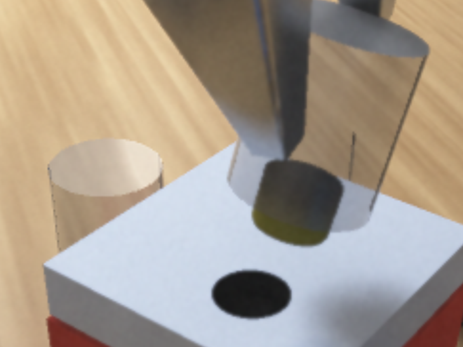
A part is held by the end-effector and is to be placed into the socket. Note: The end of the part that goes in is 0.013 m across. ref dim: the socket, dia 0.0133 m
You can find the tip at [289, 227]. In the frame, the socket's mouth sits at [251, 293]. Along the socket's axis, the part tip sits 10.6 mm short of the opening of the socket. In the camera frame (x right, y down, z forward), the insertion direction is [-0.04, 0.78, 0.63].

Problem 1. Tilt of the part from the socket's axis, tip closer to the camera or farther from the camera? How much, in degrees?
closer, 8 deg
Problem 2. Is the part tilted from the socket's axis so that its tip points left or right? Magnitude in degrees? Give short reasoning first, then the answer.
Tip at [289, 227]
30 mm back along its center line: [345, 48]
If it were straight, that would be at [299, 51]
The difference has a component of 46.7 px right
At about 6.94 px/mm, that's 46.7 / 6.94 = 6.7 mm
Its rear end leans asin(6.7 / 30) = 13° that way, so its tip points left
Final answer: left, 13 deg
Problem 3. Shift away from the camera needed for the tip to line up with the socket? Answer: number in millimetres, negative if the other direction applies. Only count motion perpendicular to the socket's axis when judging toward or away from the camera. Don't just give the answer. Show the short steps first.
Tip at [289, 227], socket at [251, 293]
Gap along the axis ≈ 10.6 mm
Pushed straight in, it lands at [286, 279]
Its miss has a component of 15.7 px farther from the camera
Scale that way ≈ 3.64 px/mm
Offset = 15.7 / 3.64 = 4.3 mm
Final answer: -4.3
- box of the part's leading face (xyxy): [252, 208, 325, 246]
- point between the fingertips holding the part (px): [327, 84]
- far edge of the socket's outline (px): [253, 269]
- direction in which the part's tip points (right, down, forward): [-0.26, 0.83, 0.50]
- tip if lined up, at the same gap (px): [253, 240]
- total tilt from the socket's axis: 15 deg
